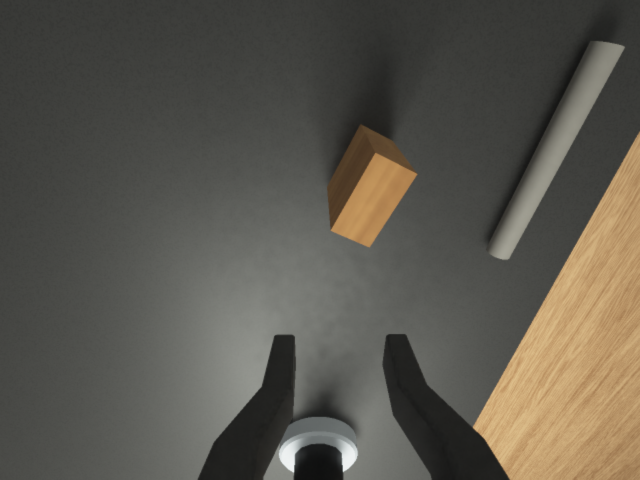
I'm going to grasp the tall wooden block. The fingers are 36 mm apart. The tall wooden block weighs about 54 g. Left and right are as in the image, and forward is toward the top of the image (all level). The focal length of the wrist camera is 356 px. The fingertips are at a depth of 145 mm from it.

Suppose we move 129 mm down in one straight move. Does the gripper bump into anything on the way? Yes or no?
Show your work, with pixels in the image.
Path of the gripper's tip: (339, 351) to (328, 213)
Height above the table: 146 mm to 17 mm
After 79 mm, a finger hits the tall wooden block at (365, 237).
Answer: Yes
